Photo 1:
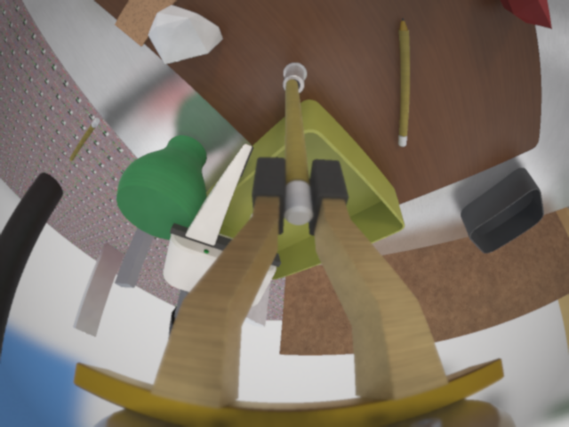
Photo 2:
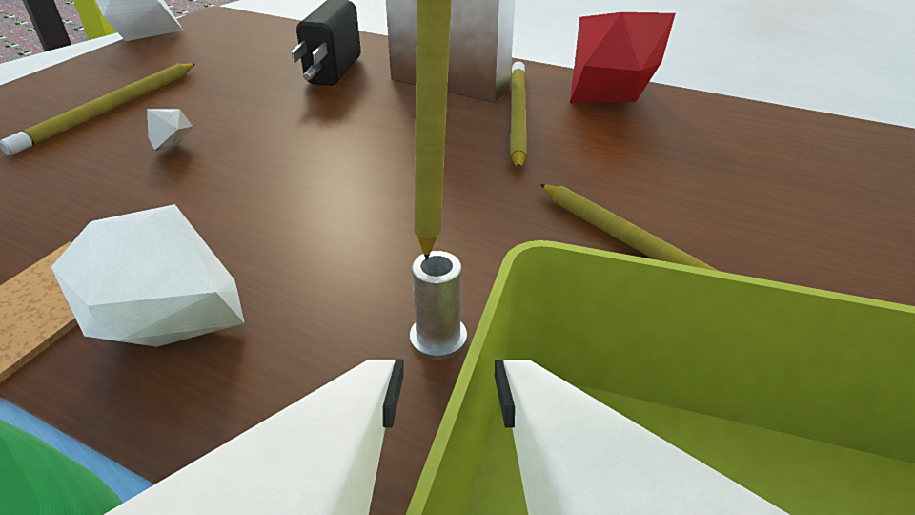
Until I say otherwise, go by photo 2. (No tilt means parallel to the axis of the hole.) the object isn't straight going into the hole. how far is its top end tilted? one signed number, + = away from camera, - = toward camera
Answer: +3°
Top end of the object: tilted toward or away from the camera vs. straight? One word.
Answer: away
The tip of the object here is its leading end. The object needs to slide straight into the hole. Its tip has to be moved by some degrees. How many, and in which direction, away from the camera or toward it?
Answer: 3 degrees, away from the camera.
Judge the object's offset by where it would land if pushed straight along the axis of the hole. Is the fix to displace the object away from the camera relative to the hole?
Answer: No
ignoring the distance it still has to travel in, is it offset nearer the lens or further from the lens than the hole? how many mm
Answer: further from the lens, 3 mm
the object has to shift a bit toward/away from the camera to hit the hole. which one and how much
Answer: toward, 3 mm
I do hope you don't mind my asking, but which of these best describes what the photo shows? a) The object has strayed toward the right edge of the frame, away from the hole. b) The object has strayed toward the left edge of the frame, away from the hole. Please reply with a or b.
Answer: b
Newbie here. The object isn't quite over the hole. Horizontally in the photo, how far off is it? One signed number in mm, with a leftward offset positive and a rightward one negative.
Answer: +3 mm
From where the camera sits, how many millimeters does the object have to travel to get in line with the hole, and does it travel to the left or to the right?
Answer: 3 mm, to the right
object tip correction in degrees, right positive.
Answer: 3
